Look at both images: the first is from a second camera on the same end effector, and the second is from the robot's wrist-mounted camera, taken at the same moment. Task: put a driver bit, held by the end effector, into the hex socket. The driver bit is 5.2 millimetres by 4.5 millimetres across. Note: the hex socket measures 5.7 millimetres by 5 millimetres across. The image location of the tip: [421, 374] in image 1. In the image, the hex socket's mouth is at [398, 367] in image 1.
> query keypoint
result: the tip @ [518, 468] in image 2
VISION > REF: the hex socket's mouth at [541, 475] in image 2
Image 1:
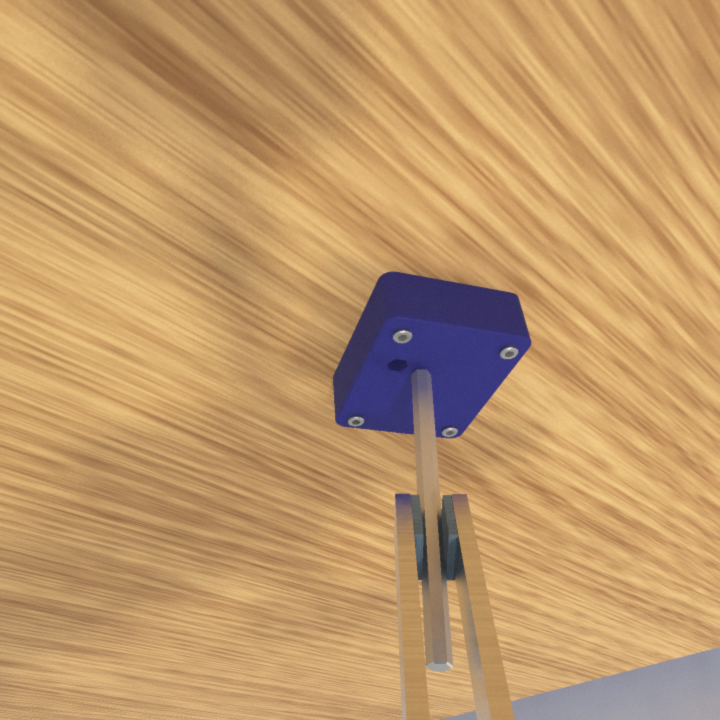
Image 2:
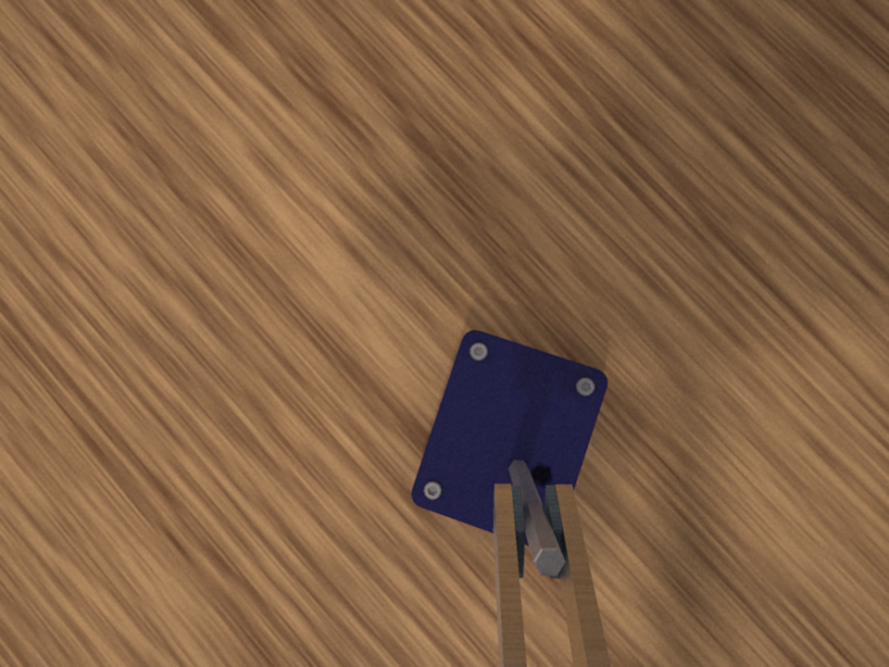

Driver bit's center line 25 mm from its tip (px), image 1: [425, 450]
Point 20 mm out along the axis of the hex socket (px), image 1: [406, 431]
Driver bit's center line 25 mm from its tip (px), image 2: [525, 490]
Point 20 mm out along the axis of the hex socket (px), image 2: [542, 483]
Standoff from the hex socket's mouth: 1.6 mm
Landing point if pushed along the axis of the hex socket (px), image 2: [518, 467]
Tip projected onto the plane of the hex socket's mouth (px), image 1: [420, 369]
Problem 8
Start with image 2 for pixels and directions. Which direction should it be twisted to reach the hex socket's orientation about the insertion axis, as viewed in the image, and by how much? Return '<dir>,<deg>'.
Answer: clockwise,18
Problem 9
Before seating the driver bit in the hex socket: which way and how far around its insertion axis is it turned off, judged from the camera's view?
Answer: counterclockwise 18°
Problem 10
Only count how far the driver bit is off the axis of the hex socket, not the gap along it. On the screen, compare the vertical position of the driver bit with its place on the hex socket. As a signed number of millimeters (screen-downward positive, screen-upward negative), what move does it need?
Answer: +1.8 mm
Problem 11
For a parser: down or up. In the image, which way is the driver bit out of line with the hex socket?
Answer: up
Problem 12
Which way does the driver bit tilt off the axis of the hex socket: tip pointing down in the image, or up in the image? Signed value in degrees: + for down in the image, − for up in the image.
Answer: -6
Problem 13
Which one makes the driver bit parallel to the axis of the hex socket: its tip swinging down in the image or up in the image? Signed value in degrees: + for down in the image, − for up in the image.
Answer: 6
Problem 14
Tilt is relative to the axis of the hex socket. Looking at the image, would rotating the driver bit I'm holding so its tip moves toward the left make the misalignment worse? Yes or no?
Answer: Yes
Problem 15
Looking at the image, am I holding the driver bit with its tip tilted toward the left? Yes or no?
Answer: Yes
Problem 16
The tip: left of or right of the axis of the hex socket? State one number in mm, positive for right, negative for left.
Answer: -6.0
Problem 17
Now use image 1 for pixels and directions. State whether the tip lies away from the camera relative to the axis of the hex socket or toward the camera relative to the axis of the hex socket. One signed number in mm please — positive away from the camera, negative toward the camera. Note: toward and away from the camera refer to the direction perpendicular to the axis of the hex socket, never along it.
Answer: 2.5
